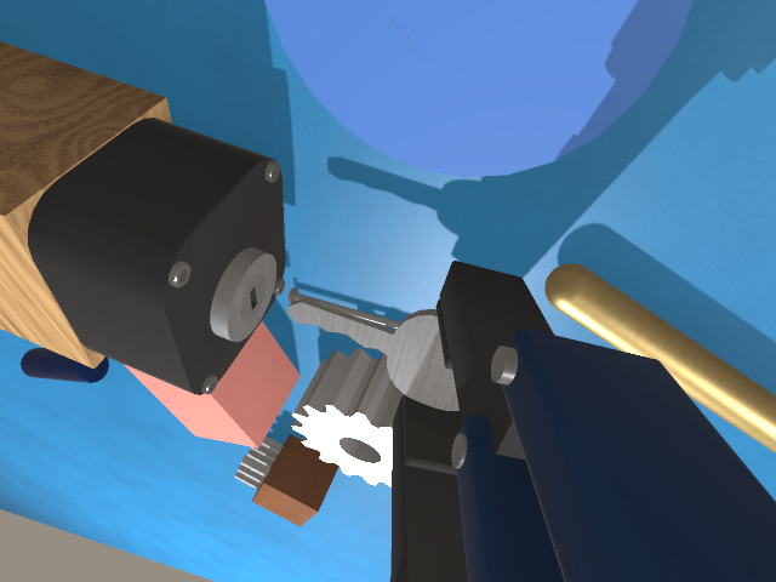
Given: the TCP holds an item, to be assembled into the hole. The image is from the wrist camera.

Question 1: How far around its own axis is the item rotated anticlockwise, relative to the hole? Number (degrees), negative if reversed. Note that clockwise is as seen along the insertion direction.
-22

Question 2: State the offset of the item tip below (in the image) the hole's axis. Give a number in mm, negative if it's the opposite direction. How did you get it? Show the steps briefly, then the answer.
Tip at (289, 307), hole at (253, 298)
Gap along the axis ≈ 9.2 mm
Pushed straight in, it lands at (256, 294)
Its miss has a component of 3.9 px toward the top of the picture
Scale that way ≈ 4.08 px/mm
Offset = 3.9 / 4.08 = 1.0 mm
Answer: -1.0

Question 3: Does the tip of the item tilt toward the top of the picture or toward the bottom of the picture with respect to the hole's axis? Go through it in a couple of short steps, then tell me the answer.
Tip at (289, 307)
30 mm back along its center line: (404, 348)
If it were straight, that would be at (403, 352)
The difference has a component of 3.7 px toward the top of the picture
At about 4.25 px/mm, that's 3.7 / 4.25 = 0.9 mm
Its back end leans asin(0.9 / 30) = 2° that way, so its tip points toward the bottom of the picture
Answer: Down

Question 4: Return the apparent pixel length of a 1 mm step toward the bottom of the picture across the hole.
4.1

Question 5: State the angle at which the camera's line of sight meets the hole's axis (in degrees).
69°

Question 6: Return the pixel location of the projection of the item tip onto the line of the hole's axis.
(287, 311)
